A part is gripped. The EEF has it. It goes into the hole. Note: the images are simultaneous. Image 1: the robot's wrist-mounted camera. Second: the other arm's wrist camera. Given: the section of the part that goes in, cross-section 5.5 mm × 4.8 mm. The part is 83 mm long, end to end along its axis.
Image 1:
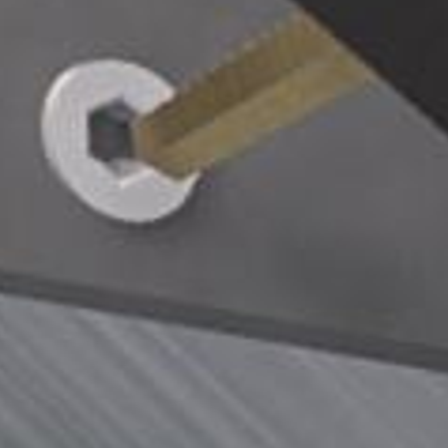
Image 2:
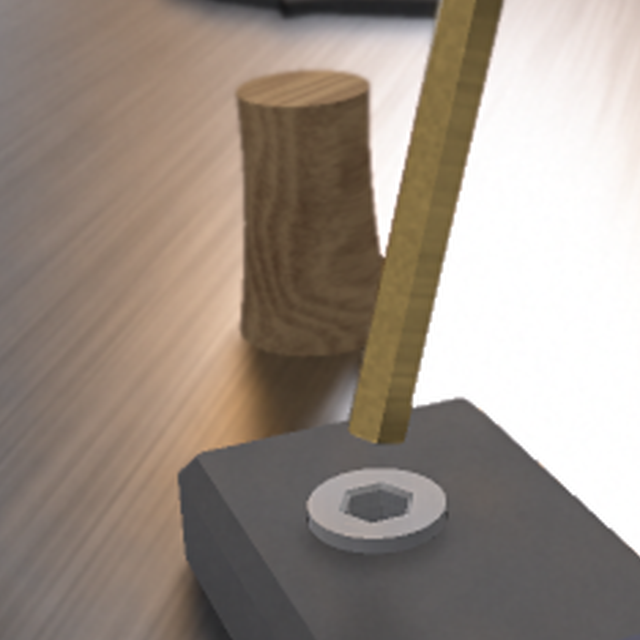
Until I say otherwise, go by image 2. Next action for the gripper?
Tilt the part's rear end 15° left and 10° closer to the camera, pivoting on its tip. Twist it 9° clockwise, as seen from its rear end. Then slide it straight in.
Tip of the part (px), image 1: [165, 144]
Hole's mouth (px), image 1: [124, 139]
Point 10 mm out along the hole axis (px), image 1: [190, 150]
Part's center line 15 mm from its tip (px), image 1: [255, 91]
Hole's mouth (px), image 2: [376, 502]
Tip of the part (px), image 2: [375, 435]
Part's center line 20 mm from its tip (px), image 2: [426, 205]
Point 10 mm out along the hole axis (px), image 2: [371, 397]
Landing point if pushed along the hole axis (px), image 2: [378, 501]
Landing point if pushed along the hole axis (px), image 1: [124, 138]
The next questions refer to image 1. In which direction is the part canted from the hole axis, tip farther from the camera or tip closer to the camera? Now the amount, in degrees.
4° farther
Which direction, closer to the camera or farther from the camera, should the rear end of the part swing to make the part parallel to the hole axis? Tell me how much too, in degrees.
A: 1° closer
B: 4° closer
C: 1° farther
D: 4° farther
D
